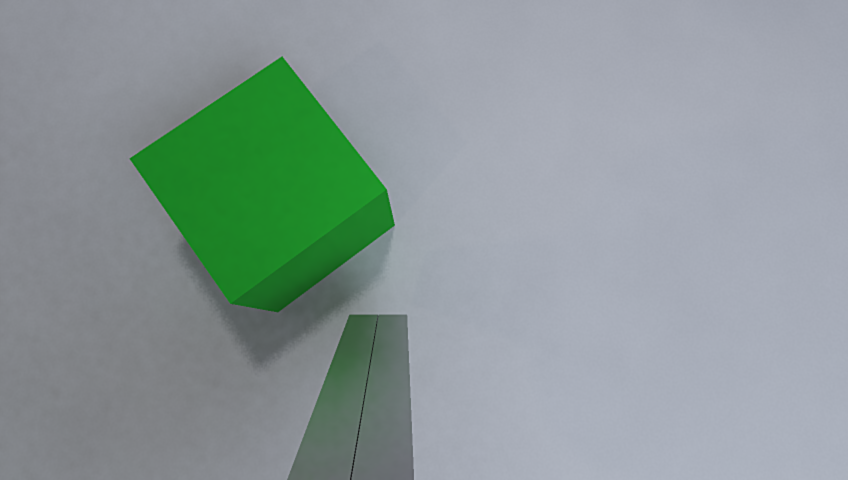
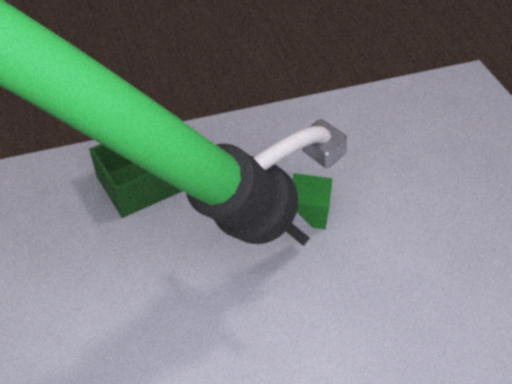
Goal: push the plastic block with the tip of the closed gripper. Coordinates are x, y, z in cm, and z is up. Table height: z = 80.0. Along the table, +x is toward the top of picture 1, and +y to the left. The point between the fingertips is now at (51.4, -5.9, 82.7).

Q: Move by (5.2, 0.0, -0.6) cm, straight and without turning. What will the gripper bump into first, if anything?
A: The plastic block

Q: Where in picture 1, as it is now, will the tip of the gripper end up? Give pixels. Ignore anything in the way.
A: (384, 142)

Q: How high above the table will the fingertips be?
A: 2.1 cm
